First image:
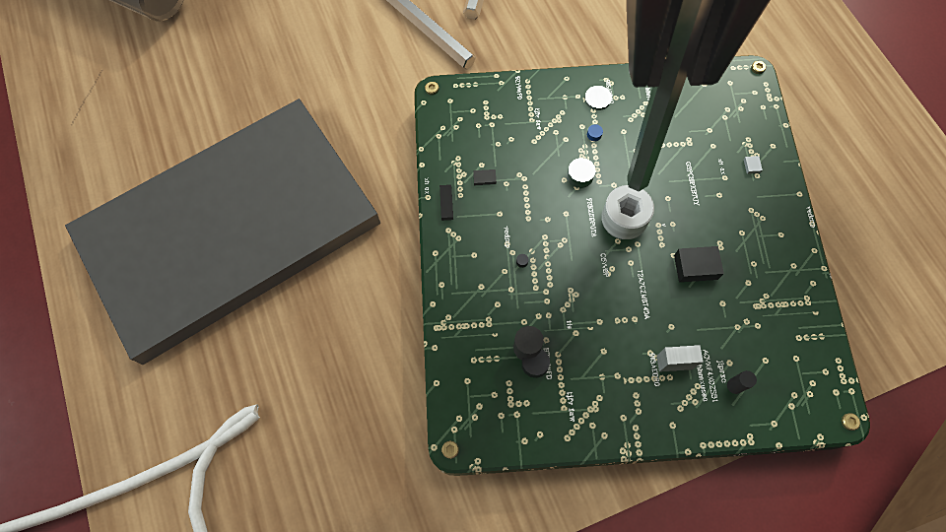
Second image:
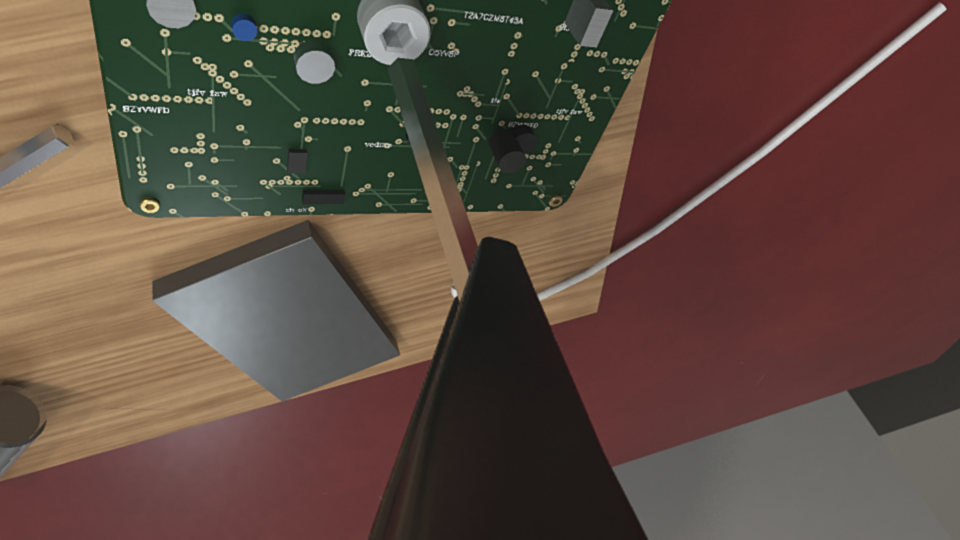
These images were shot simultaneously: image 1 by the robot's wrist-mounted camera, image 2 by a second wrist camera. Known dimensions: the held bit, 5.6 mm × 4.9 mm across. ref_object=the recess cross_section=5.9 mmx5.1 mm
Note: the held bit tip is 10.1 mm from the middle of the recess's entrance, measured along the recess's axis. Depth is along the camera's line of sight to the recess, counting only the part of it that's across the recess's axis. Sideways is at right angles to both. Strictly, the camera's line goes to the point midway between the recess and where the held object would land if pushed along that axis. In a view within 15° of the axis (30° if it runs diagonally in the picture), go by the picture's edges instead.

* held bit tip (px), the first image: (637, 182)
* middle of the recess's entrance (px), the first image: (630, 205)
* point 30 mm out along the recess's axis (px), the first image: (657, 146)
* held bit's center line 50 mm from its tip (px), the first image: (678, 52)
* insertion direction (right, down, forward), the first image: [0.01, 0.35, 0.94]
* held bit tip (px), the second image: (401, 68)
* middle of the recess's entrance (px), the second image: (398, 37)
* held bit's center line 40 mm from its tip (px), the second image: (459, 243)
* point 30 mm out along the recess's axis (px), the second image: (439, 140)
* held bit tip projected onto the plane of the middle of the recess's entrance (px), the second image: (389, 36)
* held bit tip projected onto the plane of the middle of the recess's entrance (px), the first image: (629, 200)
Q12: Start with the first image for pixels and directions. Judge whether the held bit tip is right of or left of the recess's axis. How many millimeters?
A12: left, 0.9 mm
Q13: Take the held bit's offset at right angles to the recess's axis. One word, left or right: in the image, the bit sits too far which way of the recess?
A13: left
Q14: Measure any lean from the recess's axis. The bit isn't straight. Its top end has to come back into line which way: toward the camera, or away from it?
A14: away
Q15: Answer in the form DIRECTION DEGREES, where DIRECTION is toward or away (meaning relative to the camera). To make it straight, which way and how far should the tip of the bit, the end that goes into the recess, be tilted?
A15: toward 1.7
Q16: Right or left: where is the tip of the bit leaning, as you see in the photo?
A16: right
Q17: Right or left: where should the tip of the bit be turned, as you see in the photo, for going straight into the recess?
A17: left
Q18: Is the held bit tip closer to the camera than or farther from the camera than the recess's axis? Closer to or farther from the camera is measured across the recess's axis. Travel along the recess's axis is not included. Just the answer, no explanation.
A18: farther
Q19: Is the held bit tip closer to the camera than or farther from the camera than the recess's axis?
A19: farther
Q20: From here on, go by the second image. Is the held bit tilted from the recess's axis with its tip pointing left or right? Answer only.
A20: right
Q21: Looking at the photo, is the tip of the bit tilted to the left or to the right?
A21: To the right.
